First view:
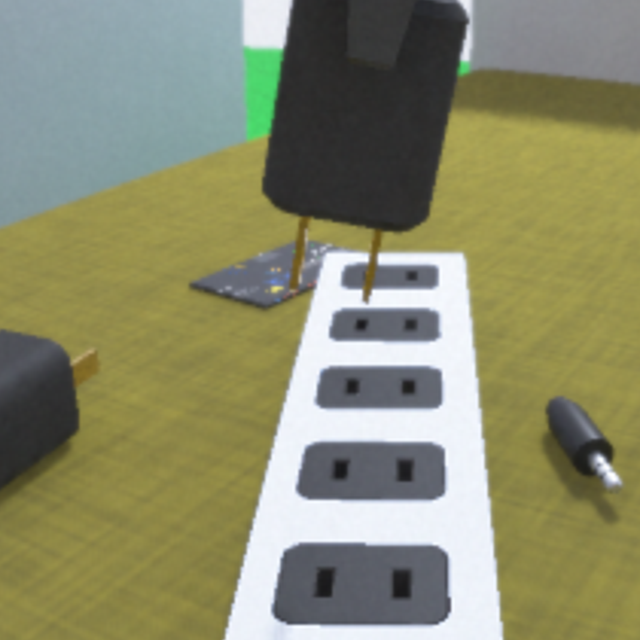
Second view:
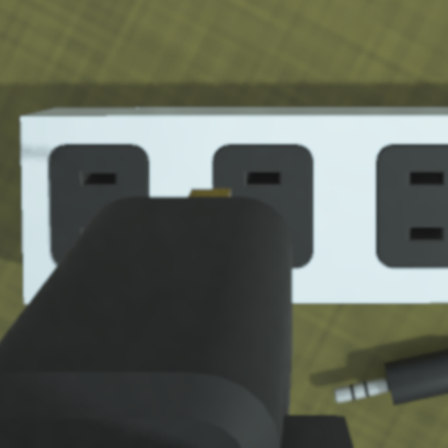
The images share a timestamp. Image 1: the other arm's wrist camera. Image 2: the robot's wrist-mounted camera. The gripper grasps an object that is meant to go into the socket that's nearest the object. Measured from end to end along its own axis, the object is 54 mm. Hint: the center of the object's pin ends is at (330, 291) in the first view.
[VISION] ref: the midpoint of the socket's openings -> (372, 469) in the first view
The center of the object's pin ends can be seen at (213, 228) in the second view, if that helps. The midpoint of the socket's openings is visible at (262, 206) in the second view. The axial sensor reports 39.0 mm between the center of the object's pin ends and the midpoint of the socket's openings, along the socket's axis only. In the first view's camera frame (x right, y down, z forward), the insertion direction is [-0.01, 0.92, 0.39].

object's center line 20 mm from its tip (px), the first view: (349, 183)
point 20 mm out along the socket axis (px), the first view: (370, 377)
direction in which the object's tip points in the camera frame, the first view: [-0.20, 0.90, 0.38]
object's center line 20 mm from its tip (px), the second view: (189, 298)
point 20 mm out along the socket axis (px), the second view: (255, 233)
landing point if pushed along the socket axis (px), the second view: (239, 177)
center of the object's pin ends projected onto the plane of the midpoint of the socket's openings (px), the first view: (336, 483)

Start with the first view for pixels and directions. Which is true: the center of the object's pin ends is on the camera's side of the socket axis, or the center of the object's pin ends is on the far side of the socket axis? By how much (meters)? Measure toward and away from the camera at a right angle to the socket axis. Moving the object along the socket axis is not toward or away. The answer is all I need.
0.0048 m to the camera's side

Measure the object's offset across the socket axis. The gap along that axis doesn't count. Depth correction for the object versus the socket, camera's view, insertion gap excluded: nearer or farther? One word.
farther

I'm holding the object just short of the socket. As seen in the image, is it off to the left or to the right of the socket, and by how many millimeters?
To the left, 6.9 mm

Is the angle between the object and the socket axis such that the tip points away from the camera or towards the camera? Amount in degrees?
1° away

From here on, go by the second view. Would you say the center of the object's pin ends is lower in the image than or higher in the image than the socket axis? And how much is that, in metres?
0.0065 m higher

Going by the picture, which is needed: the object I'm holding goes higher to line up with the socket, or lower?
lower
